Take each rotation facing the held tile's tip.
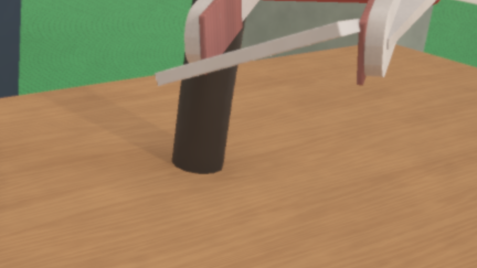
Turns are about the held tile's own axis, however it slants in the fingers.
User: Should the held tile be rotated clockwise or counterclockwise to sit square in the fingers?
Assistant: Clockwise
